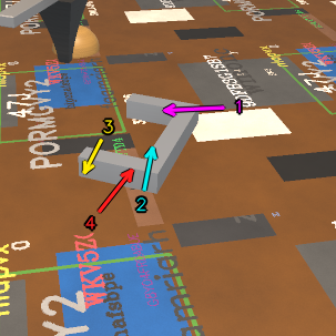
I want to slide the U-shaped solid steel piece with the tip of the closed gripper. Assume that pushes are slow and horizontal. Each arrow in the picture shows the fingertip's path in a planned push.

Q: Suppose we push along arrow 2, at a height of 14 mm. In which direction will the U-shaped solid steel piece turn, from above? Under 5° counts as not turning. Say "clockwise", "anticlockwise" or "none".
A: none

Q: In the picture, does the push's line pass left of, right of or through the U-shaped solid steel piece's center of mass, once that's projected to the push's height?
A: Through it

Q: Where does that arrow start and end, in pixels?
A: From (144, 189) to (152, 148)
